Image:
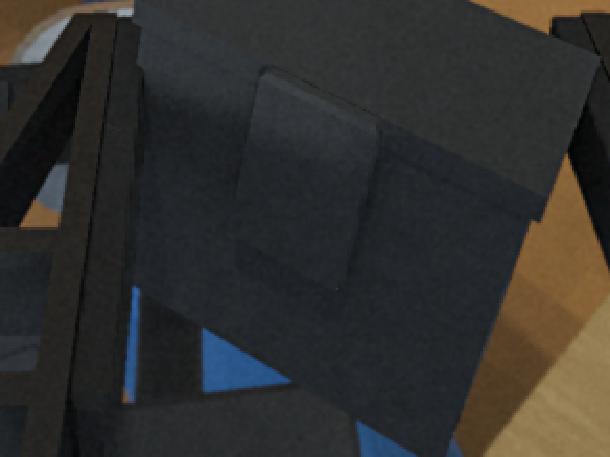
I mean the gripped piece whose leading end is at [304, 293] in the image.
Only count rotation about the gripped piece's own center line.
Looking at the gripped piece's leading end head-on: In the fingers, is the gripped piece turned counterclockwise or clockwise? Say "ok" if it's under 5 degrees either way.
counterclockwise
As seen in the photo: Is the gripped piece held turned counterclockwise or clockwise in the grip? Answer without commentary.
clockwise
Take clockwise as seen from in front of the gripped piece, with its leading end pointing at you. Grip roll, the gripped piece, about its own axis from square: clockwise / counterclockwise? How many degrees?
counterclockwise, 28 degrees
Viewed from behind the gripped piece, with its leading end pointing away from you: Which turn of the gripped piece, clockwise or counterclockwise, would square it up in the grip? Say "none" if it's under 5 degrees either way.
counterclockwise
